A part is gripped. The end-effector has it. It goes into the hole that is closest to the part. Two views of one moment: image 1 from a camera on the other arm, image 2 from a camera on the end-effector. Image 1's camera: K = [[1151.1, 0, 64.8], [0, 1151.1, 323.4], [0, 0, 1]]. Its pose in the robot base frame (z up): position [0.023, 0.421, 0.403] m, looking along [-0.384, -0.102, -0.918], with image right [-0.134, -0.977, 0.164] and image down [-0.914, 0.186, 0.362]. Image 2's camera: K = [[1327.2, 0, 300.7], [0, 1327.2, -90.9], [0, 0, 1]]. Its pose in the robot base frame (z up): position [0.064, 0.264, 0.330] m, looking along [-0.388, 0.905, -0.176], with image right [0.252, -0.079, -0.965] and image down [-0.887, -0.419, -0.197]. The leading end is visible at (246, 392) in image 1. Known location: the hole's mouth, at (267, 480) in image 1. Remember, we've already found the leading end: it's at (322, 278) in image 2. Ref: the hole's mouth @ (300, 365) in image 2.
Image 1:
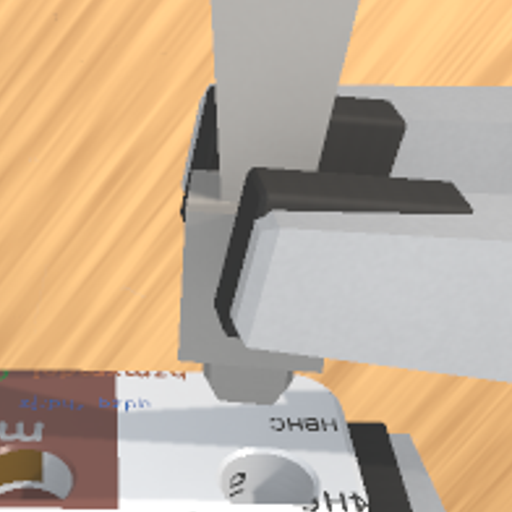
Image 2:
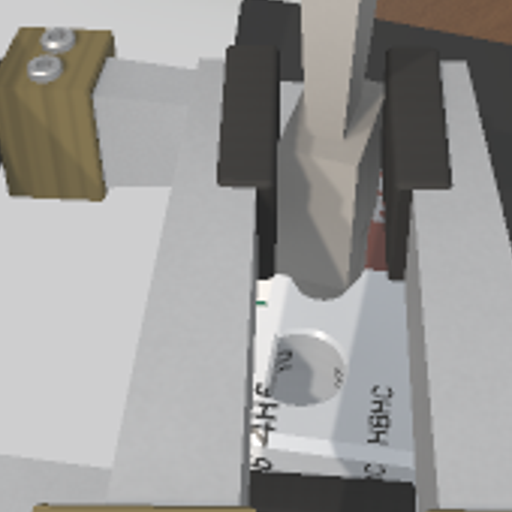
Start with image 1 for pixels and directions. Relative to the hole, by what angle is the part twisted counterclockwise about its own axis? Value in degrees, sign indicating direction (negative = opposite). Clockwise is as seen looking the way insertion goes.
-8

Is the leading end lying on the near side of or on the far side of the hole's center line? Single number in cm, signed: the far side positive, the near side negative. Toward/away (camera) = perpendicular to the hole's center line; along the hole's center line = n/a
0.1

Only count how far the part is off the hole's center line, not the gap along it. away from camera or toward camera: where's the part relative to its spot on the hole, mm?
away from camera, 1 mm

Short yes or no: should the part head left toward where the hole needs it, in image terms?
No

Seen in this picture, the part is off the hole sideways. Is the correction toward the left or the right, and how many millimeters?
Toward the right, 4 mm

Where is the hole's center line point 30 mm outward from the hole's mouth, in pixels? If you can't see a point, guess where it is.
(298, 260)

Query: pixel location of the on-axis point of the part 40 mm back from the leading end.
(278, 47)

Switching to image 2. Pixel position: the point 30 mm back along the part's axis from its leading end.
(336, 77)

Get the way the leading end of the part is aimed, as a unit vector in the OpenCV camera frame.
[-0.05, 0.87, 0.49]

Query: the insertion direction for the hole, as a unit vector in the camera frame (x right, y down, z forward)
[-0.03, 0.86, 0.50]

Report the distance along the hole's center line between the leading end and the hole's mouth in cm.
1.2 cm

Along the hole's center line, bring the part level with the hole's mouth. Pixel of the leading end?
(318, 346)

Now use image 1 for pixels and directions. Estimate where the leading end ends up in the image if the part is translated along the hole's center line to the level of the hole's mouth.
(236, 469)

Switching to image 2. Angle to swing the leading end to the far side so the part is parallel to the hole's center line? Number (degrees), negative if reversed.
1
